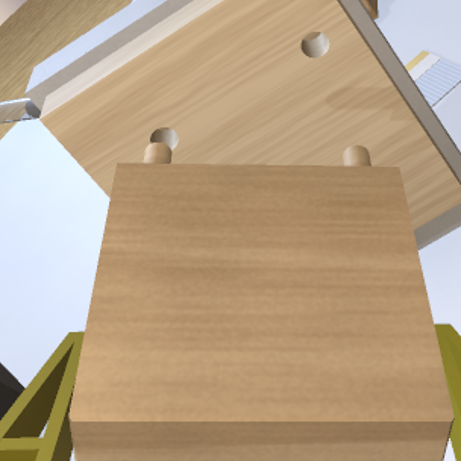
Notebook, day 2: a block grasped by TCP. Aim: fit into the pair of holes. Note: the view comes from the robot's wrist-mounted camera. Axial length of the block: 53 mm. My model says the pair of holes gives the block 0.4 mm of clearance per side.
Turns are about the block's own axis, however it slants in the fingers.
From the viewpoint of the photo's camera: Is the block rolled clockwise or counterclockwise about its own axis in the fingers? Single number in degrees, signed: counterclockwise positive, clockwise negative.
-2
